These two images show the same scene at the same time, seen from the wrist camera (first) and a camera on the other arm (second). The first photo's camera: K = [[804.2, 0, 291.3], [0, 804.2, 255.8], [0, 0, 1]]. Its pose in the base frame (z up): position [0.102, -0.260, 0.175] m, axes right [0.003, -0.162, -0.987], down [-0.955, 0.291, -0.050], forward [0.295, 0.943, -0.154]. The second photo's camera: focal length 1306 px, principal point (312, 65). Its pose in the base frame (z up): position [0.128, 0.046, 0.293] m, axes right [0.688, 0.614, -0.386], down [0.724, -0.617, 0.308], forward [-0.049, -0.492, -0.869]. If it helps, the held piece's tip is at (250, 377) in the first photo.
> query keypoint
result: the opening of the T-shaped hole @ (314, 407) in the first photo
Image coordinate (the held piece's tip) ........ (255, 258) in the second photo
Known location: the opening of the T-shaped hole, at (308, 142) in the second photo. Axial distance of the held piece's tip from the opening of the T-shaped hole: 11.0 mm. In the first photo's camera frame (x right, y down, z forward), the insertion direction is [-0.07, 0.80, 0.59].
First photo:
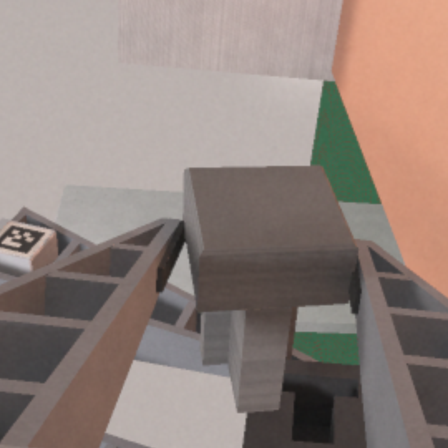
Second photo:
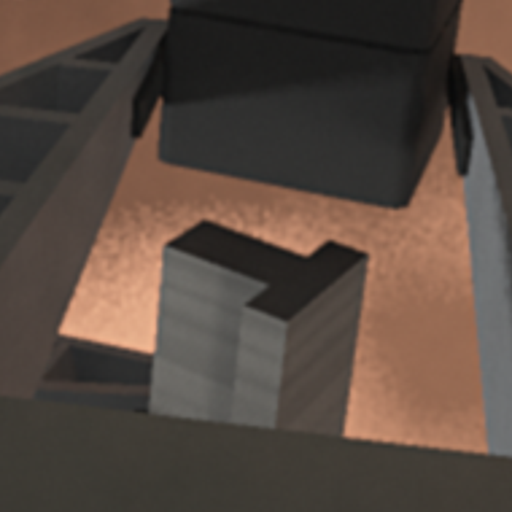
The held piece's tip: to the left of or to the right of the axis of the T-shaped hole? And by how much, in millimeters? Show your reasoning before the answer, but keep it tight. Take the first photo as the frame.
Tip at (250, 377), T-shaped hole at (314, 407)
Gap along the axis ≈ 11.0 mm
Pushed straight in, it lands at (248, 407)
Its miss has a component of 65.0 px left
Scale that way ≈ 3.86 px/mm
Offset = 65.0 / 3.86 = 16.8 mm
So: 16.8 mm left

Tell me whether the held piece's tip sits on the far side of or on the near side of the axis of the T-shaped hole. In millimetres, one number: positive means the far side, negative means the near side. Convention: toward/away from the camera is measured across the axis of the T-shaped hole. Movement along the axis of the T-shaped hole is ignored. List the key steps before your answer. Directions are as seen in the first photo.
The first photo: tip at (250, 377), T-shaped hole at (314, 407)
The second photo: tip at (255, 258), T-shaped hole at (308, 142)
Let g be the gap along the axis, d the offset away from the first photo's camera, and s the offset to the right in the first photo
s ≈ -16.9 mm
In the first photo it looks 5.4 mm out along the axis: 0.69 g + 0.73 d + 0.04 s = 5.4
In the second photo it looks -5.3 mm across the axis (right is positive): 0.98 d + 0.2 s = -5.3
Solving: g = 10.9 mm, d = -2.0 mm
So: -2.0

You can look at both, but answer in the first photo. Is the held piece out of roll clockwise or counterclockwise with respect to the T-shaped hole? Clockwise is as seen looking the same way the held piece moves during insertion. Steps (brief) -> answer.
Across its tip, its midline runs from (204, 380) to (295, 373)
Matched to the T-shaped hole, that would run from (205, 372) to (296, 381)
So it's rolled about 14° counterclockwise
So: Counterclockwise

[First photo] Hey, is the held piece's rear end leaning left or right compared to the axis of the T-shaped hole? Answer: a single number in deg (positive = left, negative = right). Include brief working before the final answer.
Tip at (250, 377)
50 mm back along its center line: (266, 211)
If it were straight, that would be at (259, 209)
The difference has a component of 7.3 px right
At about 4.68 px/mm, that's 7.3 / 4.68 = 1.6 mm
Its rear end leans asin(1.6 / 50) = 2° that way, so its tip points left
So: -2
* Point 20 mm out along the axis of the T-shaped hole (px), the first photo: (321, 351)
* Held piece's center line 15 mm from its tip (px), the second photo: (245, 354)
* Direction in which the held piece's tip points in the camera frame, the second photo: [0.11, -0.93, -0.34]
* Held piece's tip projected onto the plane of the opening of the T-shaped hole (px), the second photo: (263, 182)
